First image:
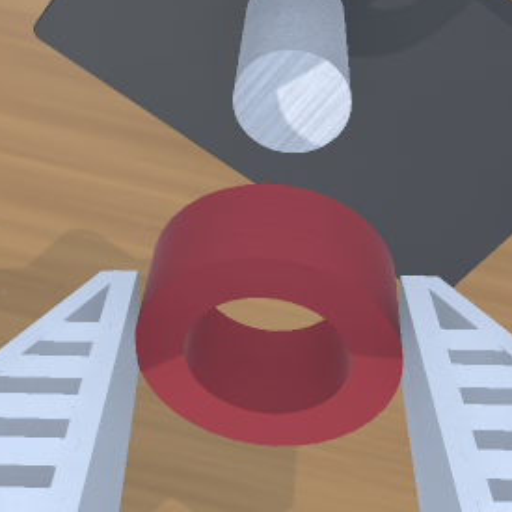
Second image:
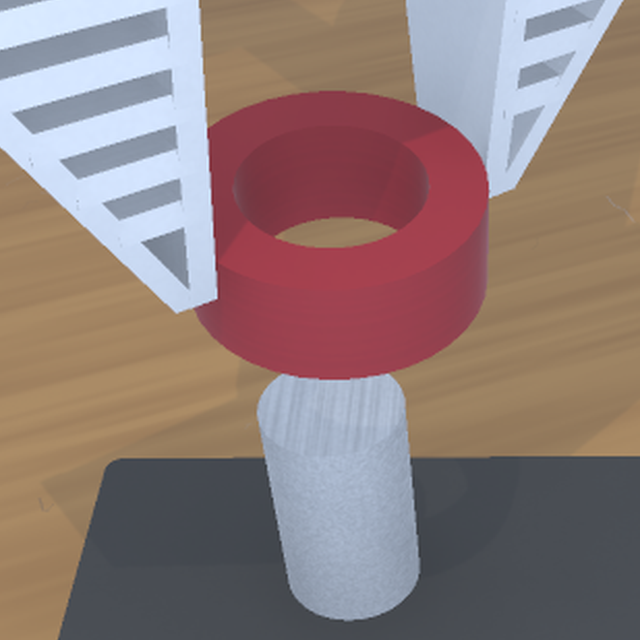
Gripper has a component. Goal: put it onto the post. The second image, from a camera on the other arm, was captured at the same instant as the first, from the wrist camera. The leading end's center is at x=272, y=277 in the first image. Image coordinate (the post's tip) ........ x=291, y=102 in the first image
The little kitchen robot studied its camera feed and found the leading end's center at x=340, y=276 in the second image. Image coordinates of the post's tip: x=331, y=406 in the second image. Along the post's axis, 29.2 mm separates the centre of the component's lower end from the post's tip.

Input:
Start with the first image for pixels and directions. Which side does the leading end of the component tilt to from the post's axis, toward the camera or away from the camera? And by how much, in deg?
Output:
toward, 5 degrees

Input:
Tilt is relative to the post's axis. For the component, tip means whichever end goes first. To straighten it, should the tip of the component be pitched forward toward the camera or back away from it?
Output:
The tip should be pitched back away from the camera.

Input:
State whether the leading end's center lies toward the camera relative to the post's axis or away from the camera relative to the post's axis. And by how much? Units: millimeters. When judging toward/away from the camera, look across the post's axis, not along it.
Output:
away, 10.9 mm

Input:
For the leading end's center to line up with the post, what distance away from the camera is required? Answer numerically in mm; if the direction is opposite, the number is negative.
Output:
-10.9

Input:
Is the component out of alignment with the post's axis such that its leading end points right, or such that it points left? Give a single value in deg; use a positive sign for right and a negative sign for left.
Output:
+1

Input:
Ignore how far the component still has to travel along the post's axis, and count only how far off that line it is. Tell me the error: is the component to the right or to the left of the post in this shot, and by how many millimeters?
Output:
To the left, 1.7 millimeters
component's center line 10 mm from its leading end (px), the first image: x=267, y=336
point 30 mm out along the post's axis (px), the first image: x=287, y=217
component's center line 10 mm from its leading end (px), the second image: x=334, y=208
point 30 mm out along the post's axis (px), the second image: x=305, y=220
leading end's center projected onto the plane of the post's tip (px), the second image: x=362, y=457
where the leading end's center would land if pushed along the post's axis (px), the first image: x=279, y=157

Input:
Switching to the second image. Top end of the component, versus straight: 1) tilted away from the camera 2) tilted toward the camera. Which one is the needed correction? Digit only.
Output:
1
